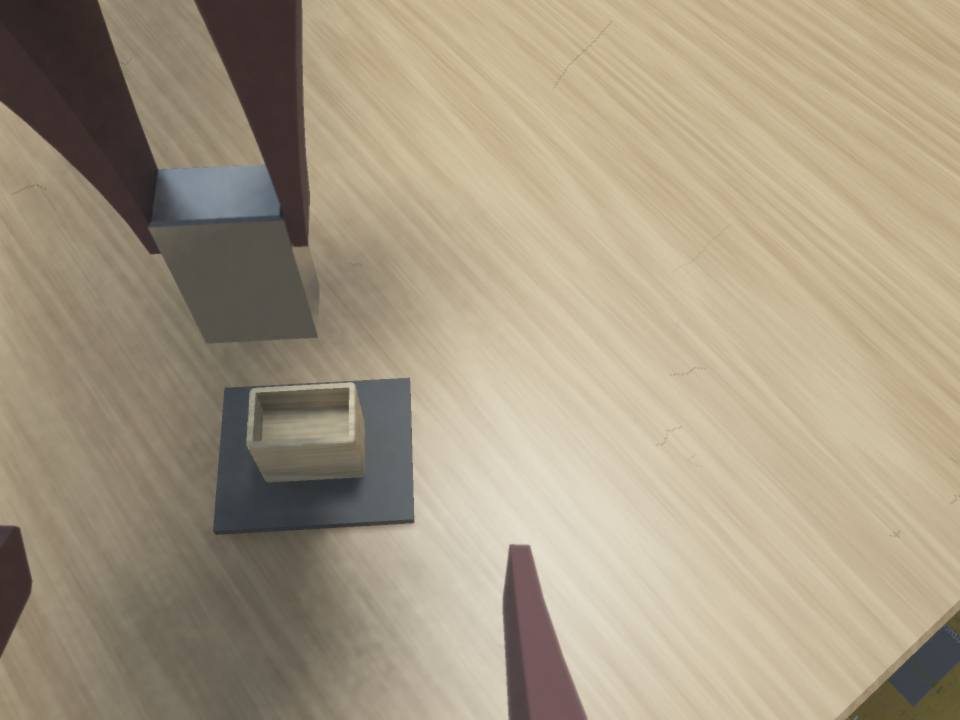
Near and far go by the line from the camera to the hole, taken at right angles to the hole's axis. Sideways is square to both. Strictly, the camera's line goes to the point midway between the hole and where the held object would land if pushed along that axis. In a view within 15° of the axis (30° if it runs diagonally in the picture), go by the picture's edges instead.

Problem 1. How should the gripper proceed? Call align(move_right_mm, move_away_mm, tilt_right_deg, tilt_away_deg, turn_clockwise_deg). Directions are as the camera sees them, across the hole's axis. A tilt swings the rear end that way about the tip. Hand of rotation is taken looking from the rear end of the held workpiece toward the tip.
align(0.0, 0.0, 0, 0, 0)

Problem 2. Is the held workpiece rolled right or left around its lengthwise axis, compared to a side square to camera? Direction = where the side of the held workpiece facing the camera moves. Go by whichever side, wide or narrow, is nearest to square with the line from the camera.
left

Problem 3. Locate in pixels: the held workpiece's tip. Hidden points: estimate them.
[264, 316]

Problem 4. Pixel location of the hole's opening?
[301, 414]

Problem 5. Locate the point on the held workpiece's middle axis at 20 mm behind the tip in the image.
[245, 266]

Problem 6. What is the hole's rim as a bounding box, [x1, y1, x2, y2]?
[252, 387, 349, 441]

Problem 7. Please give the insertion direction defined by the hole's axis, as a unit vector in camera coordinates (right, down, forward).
[0.00, 0.49, 0.87]

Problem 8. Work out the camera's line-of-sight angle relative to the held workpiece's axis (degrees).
34

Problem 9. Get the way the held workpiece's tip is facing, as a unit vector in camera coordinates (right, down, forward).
[0.00, 0.49, 0.87]

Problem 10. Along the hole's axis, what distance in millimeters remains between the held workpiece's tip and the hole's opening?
51.4 mm

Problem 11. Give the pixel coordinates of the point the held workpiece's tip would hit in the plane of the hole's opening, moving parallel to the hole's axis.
[301, 414]

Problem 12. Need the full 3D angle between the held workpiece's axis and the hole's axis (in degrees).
0
